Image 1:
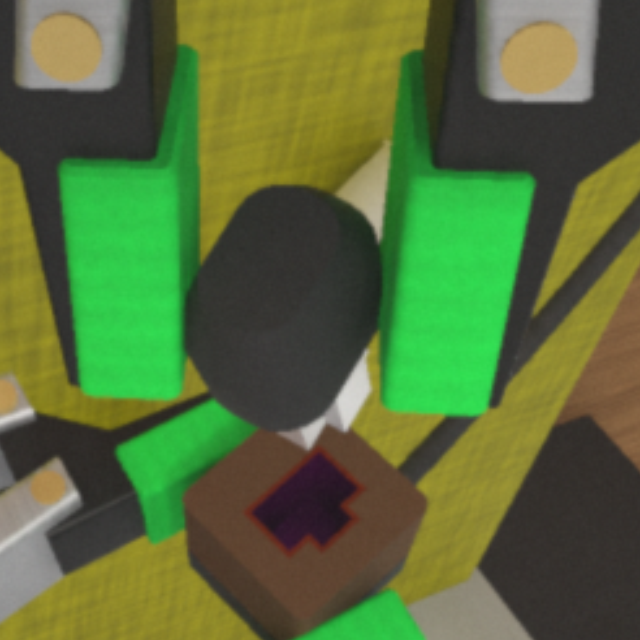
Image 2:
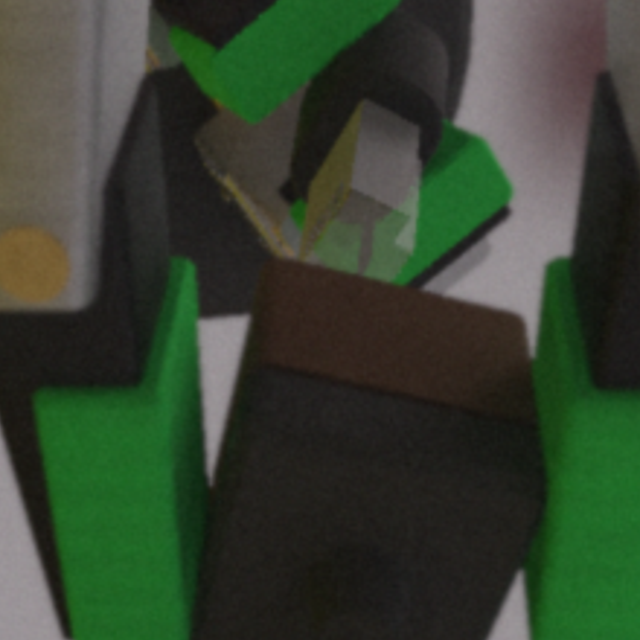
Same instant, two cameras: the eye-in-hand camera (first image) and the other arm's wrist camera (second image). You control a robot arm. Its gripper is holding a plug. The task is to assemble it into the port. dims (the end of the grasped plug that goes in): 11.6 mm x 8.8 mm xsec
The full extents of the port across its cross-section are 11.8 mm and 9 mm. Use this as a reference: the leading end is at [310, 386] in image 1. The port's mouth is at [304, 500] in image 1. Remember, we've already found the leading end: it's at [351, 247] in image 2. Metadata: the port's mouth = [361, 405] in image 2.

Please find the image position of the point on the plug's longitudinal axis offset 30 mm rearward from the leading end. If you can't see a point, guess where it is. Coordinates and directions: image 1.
[272, 271]
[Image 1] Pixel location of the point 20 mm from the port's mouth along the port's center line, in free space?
[315, 431]
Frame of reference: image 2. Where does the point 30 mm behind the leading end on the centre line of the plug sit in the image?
[375, 72]
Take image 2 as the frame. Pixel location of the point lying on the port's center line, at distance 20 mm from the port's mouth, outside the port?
[364, 292]
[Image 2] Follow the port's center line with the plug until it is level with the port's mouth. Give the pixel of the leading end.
[345, 401]
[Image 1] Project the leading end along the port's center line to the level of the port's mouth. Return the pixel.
[296, 493]
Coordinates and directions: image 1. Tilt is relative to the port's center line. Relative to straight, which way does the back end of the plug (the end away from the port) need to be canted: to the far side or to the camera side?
Far side
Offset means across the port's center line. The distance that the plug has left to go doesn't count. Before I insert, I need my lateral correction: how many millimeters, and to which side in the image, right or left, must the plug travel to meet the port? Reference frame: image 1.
1 mm, right
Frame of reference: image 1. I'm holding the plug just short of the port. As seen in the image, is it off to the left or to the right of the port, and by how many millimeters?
To the left, 1 mm
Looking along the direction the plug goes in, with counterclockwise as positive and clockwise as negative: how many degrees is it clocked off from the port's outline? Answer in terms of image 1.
14.2°
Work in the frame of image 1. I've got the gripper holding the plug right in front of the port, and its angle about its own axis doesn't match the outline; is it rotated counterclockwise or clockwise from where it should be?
It's rotated 14.2° counterclockwise from where it should be.
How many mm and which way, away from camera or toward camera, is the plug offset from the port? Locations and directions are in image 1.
1 mm away from the camera.
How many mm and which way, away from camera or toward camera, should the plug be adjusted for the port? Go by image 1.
1 mm toward the camera.
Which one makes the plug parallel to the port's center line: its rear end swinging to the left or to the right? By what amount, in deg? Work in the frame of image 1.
right, 7.6°
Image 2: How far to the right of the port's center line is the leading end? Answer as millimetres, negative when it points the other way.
-1
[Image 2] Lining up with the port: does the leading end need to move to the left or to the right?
right
